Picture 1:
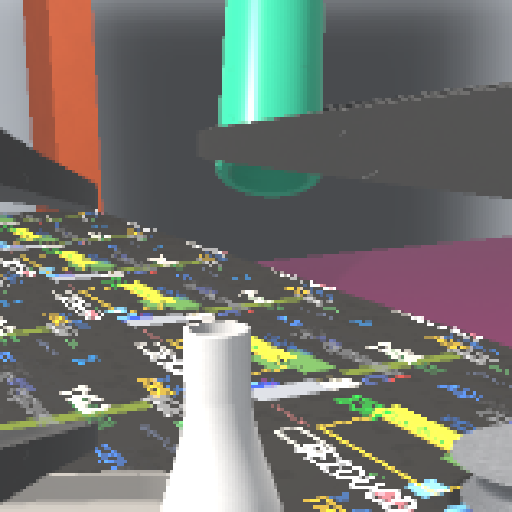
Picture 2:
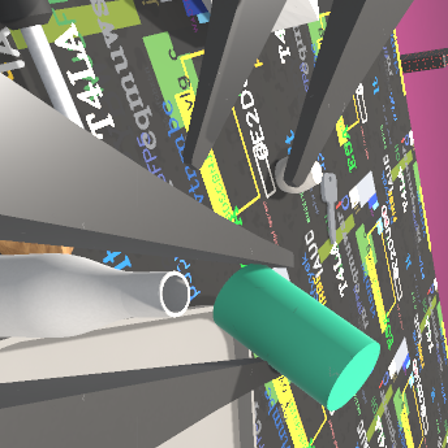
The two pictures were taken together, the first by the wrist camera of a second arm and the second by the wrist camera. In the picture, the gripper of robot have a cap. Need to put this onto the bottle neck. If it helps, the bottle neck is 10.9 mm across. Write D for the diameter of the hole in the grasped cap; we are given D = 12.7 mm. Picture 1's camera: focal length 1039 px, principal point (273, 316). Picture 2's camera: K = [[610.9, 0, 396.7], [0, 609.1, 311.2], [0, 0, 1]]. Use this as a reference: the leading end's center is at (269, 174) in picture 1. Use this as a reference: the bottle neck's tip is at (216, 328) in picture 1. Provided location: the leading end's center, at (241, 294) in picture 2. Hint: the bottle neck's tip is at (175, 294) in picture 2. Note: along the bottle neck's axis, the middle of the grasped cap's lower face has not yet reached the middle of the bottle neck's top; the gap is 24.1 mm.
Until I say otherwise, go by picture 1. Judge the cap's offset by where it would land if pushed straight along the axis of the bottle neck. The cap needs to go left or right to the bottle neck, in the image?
Left

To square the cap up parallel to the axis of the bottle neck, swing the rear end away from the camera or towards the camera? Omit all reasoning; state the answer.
Towards

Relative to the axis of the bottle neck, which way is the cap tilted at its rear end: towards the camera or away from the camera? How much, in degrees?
32 deg away
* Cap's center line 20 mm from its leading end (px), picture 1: (273, 62)
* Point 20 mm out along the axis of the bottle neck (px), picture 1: (212, 201)
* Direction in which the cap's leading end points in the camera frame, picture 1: [-0.03, 0.94, -0.33]
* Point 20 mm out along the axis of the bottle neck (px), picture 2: (248, 293)
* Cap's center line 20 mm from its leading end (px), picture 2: (313, 347)
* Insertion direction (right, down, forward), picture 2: [-0.94, 0.00, 0.34]
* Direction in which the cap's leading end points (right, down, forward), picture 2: [-0.79, -0.53, 0.30]
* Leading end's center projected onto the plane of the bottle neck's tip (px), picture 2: (148, 295)
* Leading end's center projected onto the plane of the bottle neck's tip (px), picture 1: (271, 327)

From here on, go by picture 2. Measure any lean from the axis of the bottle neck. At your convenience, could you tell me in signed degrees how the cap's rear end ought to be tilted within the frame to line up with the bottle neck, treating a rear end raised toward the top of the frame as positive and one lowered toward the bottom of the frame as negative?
+32°

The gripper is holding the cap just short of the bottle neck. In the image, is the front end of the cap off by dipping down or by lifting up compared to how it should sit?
up

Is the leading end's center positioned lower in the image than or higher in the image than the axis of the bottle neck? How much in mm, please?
0.3 mm lower
